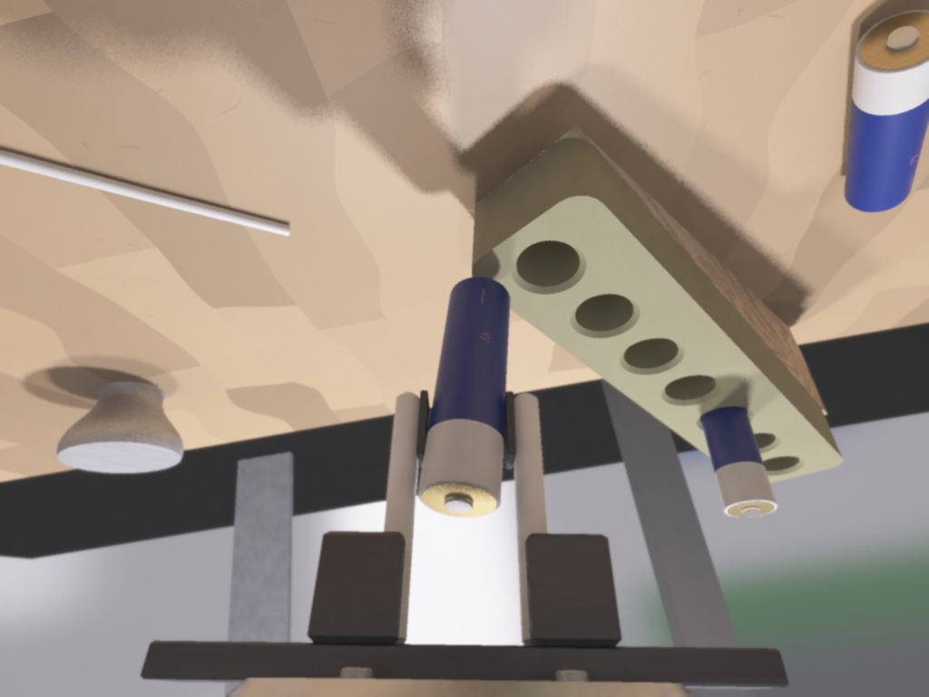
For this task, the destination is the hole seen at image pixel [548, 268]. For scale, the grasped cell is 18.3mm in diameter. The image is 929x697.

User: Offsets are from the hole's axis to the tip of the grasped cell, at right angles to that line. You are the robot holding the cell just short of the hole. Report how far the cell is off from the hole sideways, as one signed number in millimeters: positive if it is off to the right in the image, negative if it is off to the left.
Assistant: -20.5 mm
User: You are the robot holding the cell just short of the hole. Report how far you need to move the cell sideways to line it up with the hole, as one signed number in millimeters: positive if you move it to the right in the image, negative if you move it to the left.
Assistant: +20.5 mm
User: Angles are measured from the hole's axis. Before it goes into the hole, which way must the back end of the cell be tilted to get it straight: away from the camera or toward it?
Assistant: The back end must be tilted 4.6° away from the camera.
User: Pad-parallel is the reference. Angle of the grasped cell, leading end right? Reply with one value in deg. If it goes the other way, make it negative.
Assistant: 4.6
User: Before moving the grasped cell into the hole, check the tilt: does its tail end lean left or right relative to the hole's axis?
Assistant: Left
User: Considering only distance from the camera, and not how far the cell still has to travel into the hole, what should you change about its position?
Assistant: Move it closer to the camera
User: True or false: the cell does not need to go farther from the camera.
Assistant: True
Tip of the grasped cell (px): (480, 299)
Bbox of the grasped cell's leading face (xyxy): [450, 275, 510, 320]
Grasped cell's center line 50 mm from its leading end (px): (465, 442)
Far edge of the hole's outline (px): (546, 290)
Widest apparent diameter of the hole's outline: 64 px
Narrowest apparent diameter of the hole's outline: 46 px
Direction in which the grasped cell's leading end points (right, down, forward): [0.09, -0.75, 0.66]
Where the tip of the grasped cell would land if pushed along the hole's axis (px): (480, 280)
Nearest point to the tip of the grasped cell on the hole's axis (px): (549, 287)
